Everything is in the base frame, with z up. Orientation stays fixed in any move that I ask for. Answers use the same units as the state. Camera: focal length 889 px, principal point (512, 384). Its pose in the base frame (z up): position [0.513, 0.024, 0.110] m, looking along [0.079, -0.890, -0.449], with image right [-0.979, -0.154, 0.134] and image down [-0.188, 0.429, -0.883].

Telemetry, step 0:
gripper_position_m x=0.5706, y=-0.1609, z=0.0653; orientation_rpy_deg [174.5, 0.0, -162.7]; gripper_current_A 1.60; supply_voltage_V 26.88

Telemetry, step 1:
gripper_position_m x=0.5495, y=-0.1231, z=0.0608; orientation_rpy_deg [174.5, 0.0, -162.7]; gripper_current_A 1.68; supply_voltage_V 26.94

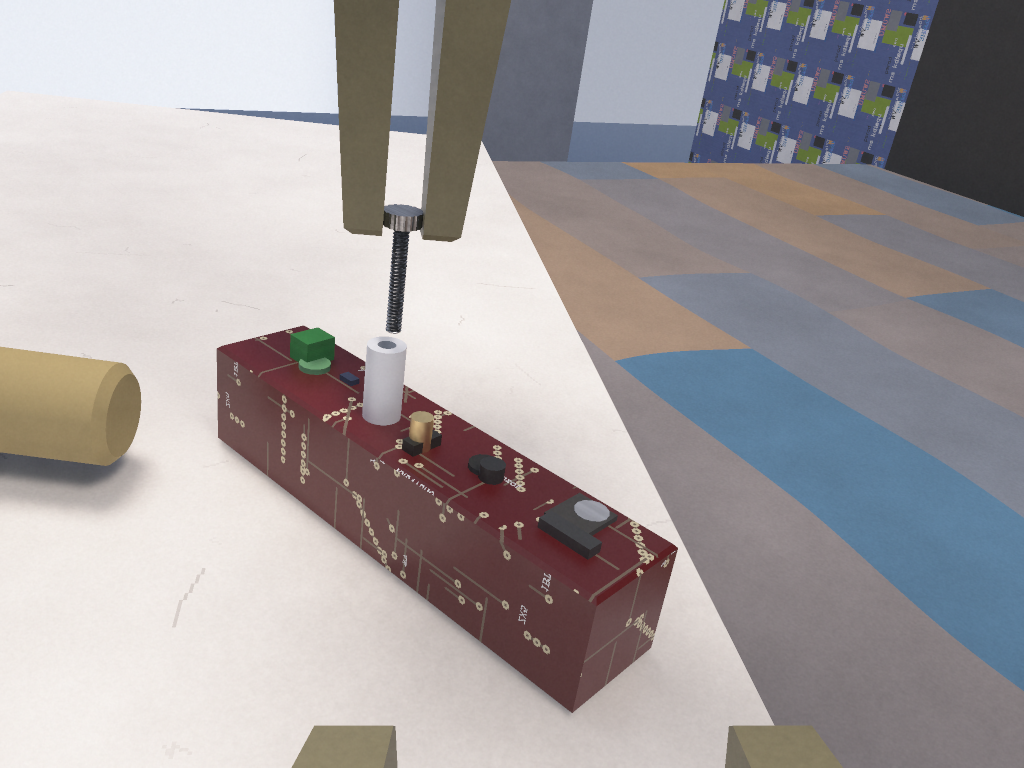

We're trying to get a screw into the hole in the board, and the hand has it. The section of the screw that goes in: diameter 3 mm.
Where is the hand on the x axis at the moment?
0.5495 m
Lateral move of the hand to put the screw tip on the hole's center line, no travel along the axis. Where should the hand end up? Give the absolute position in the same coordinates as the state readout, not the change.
x=0.5504, y=-0.1228, z=0.0608
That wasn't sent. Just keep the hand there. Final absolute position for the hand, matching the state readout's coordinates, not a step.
x=0.5495, y=-0.1231, z=0.0608
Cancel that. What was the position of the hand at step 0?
x=0.5706, y=-0.1609, z=0.0653
